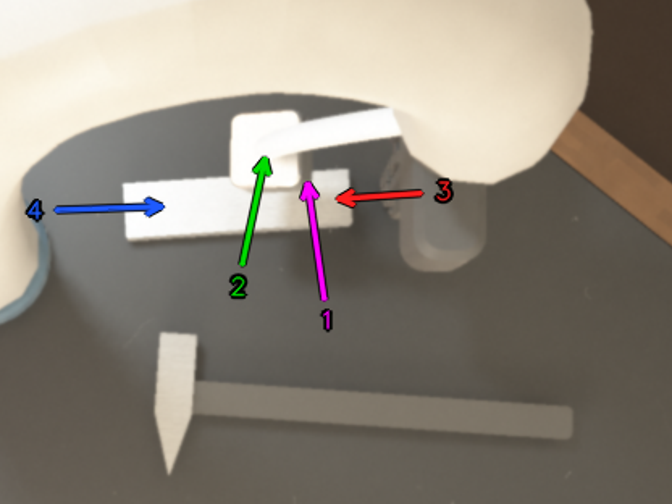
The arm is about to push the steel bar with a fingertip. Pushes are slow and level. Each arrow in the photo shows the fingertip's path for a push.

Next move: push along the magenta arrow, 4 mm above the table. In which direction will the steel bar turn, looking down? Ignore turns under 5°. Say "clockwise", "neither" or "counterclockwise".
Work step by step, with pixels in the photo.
The push goes from (324, 298) to (307, 184).
In the photo, it goes mostly up.
The center of mass is at (237, 205).
The push's line passes right of the center of mass.
Pushing up, right of the center of mass, turns it counterclockwise.
Answer: counterclockwise
